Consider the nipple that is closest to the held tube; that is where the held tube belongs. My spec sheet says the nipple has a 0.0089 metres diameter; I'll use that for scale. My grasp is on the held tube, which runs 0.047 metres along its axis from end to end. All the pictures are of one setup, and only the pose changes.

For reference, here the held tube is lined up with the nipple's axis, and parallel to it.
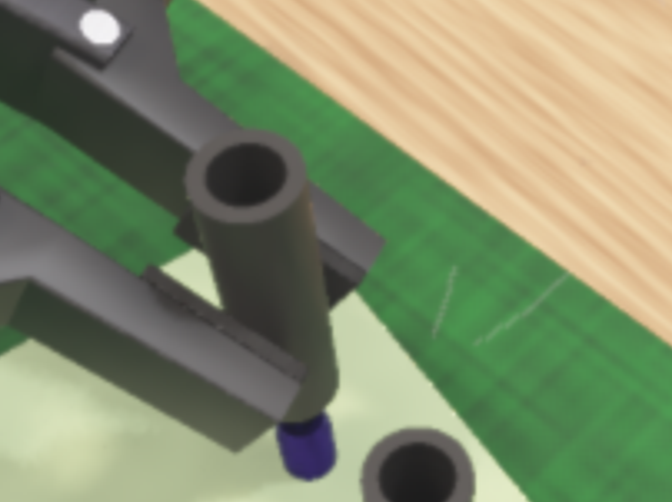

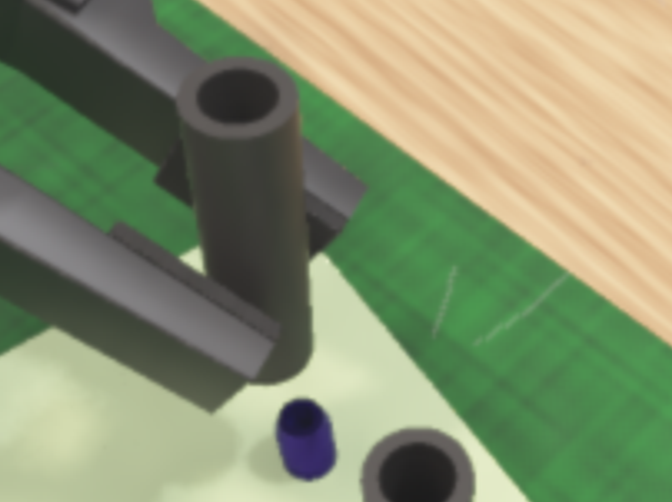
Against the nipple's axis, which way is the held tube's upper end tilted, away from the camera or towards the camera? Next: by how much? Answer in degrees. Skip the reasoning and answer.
away, 5 degrees
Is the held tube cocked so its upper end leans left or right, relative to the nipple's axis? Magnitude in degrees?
right, 5 degrees
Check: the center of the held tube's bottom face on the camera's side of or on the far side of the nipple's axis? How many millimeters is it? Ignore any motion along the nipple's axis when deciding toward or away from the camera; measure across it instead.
far side, 3.3 mm
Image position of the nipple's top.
(300, 416)
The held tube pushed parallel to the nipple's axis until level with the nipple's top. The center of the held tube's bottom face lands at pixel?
(279, 402)
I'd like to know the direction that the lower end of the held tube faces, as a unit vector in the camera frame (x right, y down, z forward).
[-0.06, 0.61, 0.79]

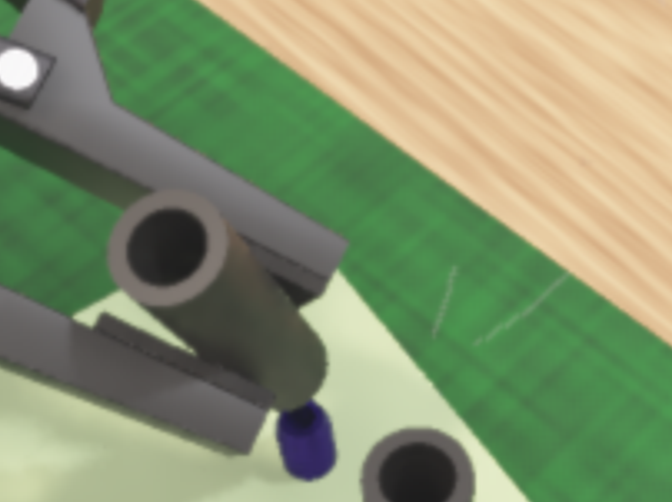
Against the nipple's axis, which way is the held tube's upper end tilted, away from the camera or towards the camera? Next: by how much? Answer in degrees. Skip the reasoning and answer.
towards, 12 degrees
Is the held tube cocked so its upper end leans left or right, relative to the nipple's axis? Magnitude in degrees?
left, 11 degrees
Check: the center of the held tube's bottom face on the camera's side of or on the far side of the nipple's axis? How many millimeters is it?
far side, 2.1 mm
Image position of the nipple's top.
(300, 416)
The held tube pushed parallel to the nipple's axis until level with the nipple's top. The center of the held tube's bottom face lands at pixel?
(292, 406)
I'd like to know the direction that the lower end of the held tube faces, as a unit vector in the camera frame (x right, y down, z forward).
[0.13, 0.30, 0.95]

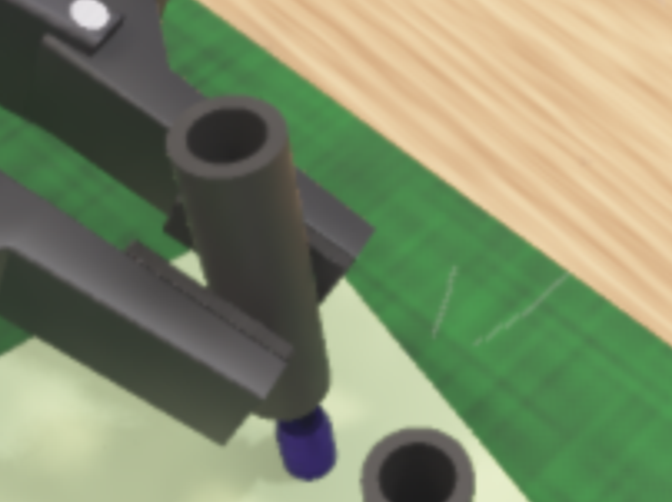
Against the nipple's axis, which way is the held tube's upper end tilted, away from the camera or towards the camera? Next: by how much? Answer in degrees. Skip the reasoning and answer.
away, 7 degrees
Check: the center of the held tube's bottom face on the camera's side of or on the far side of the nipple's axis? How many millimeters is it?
camera's side, 1.5 mm
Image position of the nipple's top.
(300, 416)
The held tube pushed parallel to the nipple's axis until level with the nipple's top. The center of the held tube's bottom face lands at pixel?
(294, 427)
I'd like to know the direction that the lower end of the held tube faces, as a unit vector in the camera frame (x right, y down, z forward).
[0.02, 0.62, 0.79]

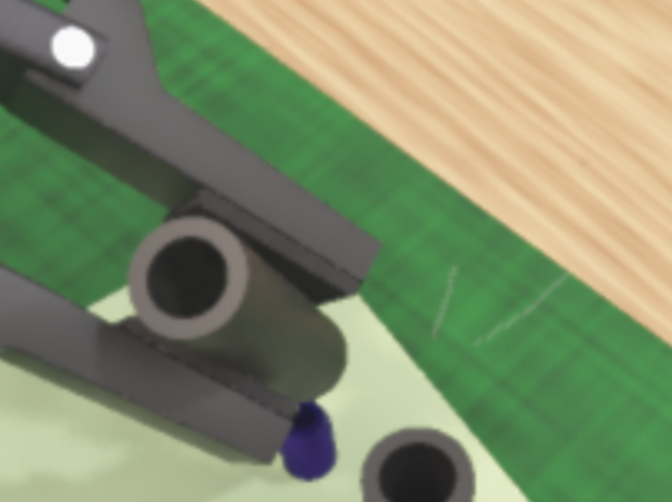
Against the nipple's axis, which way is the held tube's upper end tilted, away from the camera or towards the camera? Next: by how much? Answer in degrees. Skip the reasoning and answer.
towards, 18 degrees
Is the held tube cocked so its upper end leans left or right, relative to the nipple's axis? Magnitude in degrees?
left, 13 degrees
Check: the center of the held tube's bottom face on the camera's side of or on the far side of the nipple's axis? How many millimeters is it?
far side, 3.0 mm
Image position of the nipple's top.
(300, 416)
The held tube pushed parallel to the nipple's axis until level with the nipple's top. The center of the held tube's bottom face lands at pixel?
(311, 397)
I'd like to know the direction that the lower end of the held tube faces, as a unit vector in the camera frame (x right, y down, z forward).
[0.14, 0.20, 0.97]

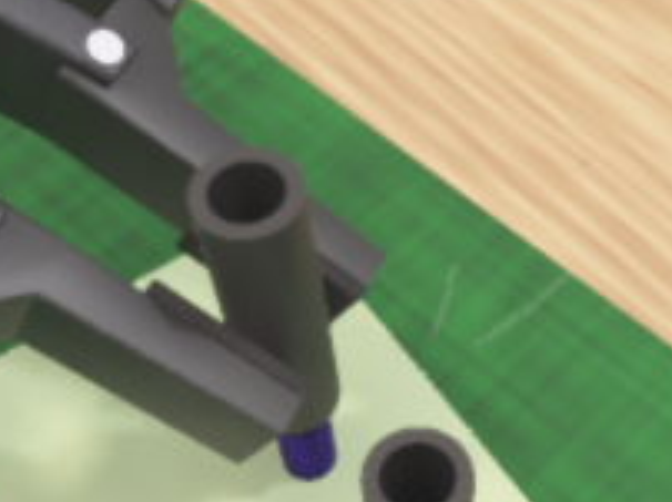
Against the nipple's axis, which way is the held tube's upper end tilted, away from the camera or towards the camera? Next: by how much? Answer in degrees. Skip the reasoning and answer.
0 degrees
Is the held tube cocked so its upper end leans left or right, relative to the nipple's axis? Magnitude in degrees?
0 degrees
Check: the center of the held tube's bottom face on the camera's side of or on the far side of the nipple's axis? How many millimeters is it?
0.0 mm
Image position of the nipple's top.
(300, 416)
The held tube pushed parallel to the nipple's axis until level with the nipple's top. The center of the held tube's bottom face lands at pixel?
(300, 417)
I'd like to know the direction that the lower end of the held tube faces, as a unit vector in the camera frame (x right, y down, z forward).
[0.00, 0.53, 0.85]

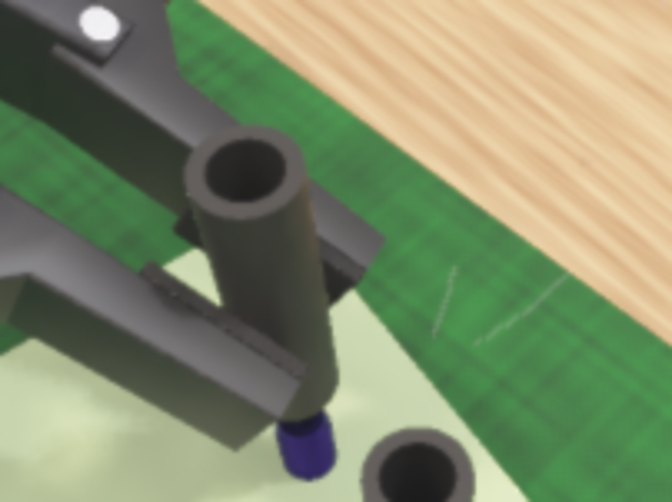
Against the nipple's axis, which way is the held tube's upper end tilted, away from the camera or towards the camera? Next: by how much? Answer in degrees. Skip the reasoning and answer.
0 degrees
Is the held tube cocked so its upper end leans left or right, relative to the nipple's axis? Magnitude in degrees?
0 degrees
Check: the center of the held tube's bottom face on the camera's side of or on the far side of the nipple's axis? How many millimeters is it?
0.0 mm
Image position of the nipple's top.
(300, 416)
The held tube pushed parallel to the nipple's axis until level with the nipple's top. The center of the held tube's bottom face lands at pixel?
(300, 416)
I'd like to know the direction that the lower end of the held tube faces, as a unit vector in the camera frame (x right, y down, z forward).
[0.00, 0.53, 0.85]

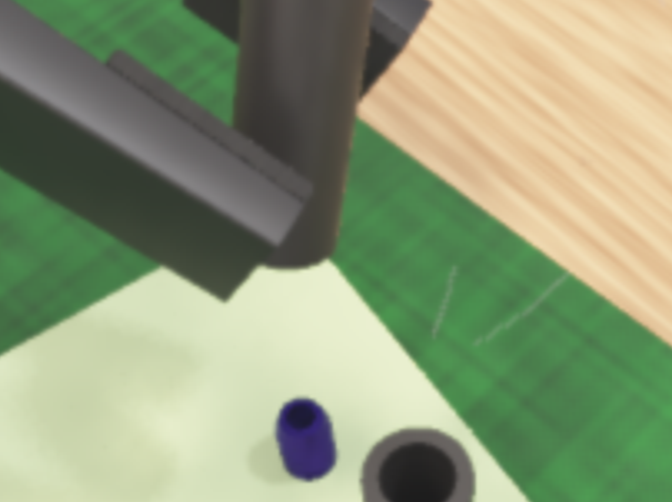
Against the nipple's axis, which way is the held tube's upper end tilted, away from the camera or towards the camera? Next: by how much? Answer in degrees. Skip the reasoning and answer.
away, 18 degrees
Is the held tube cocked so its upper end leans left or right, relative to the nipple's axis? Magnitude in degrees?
right, 15 degrees
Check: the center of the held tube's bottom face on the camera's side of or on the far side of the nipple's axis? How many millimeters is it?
camera's side, 1.8 mm
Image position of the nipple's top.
(300, 416)
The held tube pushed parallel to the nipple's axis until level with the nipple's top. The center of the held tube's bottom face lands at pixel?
(317, 423)
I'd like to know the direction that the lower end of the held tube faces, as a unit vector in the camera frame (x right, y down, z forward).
[-0.18, 0.78, 0.60]
